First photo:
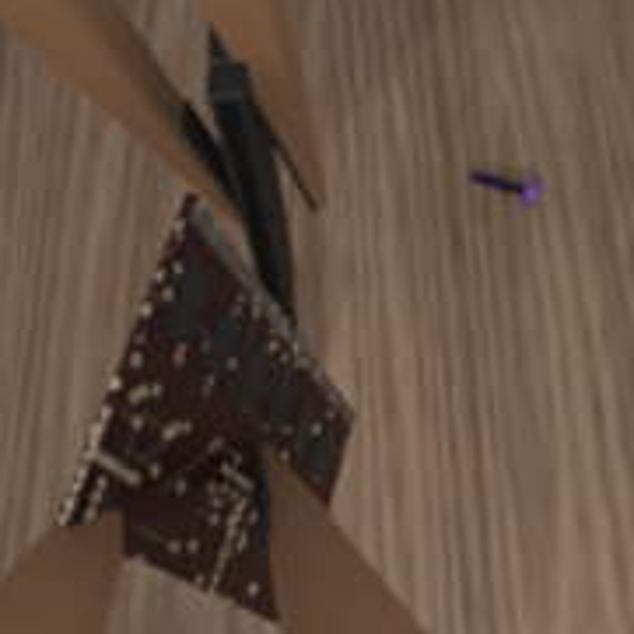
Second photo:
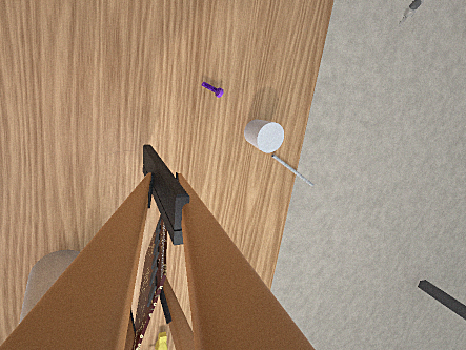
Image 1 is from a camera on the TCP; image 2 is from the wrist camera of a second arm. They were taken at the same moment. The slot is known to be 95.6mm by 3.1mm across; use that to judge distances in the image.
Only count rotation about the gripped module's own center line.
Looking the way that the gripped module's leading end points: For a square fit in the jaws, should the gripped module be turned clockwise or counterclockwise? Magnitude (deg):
27° clockwise
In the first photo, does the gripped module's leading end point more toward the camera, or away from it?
Away
